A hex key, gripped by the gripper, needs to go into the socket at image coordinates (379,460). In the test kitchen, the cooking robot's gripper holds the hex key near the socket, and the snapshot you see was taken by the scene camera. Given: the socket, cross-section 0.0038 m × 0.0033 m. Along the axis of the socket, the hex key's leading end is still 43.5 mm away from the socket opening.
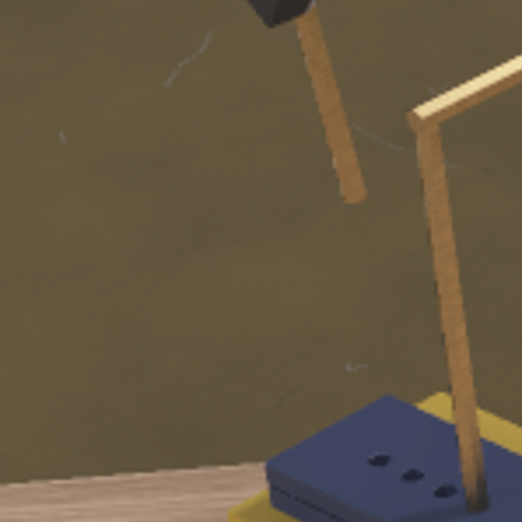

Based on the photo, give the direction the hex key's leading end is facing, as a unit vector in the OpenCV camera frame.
[0.16, 0.76, 0.63]

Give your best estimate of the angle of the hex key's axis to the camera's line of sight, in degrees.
59°

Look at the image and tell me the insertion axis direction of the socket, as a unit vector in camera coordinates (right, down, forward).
[0.07, 0.83, 0.56]

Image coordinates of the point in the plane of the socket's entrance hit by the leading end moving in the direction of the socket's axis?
x=395, y=466

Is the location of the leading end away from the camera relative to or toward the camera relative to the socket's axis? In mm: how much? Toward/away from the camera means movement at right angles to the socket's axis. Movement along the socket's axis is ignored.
Toward, 2.5 mm

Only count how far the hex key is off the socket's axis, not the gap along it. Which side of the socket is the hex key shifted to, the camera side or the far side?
The camera side, 2.5 mm.

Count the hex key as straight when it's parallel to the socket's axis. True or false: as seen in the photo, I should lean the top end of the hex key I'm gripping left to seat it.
False

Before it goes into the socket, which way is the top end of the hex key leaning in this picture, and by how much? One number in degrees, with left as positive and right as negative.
6°

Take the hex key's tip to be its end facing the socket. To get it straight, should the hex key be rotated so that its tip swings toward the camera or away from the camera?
Toward the camera

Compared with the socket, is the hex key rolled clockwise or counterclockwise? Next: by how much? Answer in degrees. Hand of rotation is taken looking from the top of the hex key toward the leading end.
Unclear from this view: probably between 51° clockwise and 13° counterclockwise. I'd look again from closer, or from another side.
